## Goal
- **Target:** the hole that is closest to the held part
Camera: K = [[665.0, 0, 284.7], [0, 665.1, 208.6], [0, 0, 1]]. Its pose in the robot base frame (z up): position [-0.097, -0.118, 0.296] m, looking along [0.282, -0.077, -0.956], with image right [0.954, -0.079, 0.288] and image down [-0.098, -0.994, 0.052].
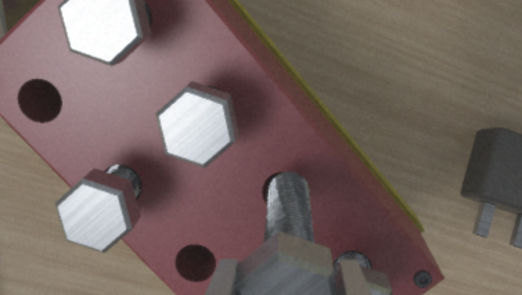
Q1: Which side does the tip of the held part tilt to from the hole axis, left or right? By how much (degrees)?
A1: 0 deg
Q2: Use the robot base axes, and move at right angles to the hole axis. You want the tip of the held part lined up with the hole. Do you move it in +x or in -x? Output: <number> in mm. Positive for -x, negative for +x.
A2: 1.7
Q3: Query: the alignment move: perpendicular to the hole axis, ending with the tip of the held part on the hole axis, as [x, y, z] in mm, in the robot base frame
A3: [-1.7, -3.7, -1.5]
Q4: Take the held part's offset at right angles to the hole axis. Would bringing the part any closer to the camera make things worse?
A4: Yes
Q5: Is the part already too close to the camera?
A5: Yes
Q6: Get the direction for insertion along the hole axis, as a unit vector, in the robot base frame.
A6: [0.31, 0.24, -0.92]
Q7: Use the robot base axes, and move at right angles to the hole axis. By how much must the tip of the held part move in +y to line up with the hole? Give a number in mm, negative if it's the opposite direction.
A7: -3.7
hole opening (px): (283, 192)
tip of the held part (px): (289, 190)
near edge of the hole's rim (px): (283, 171)
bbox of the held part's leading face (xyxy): [269, 171, 308, 208]
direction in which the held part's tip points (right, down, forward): [0.01, -0.31, 0.95]
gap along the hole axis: 11.1 mm
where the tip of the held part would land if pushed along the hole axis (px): (289, 179)
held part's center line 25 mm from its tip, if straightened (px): (288, 217)
